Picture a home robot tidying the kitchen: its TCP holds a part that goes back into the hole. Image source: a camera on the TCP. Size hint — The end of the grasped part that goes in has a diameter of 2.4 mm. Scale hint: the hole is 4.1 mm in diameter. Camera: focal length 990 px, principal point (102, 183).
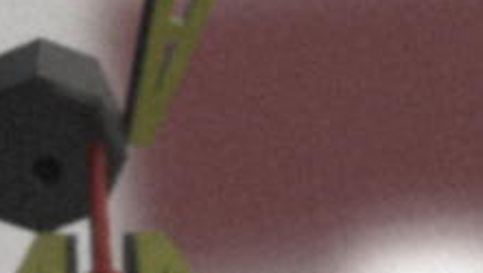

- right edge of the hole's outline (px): (60, 171)
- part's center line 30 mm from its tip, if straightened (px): (100, 243)

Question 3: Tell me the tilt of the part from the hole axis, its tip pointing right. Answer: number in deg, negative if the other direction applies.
0
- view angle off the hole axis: 24 deg
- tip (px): (93, 140)
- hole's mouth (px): (45, 171)
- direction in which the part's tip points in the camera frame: [-0.03, -0.42, 0.91]

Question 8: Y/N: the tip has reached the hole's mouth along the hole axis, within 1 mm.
yes

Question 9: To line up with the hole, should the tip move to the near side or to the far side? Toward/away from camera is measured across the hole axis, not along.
far side

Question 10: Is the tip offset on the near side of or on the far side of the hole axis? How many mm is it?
near side, 4.9 mm
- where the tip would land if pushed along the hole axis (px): (93, 139)
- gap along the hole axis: 0.1 mm
